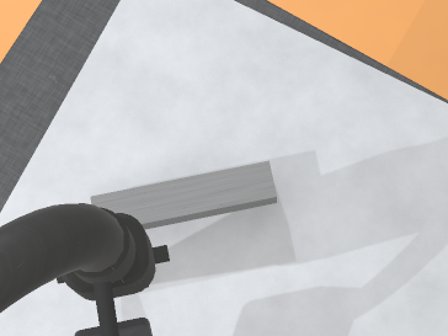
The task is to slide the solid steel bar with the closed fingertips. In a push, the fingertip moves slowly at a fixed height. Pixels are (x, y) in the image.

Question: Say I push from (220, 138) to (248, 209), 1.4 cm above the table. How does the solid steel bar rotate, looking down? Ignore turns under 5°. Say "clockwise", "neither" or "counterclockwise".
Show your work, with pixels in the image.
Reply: In the image, it goes mostly down.
The center of mass is at (184, 199).
The push's line passes right of the center of mass.
Pushing down, right of the center of mass, turns it clockwise.
Answer: clockwise
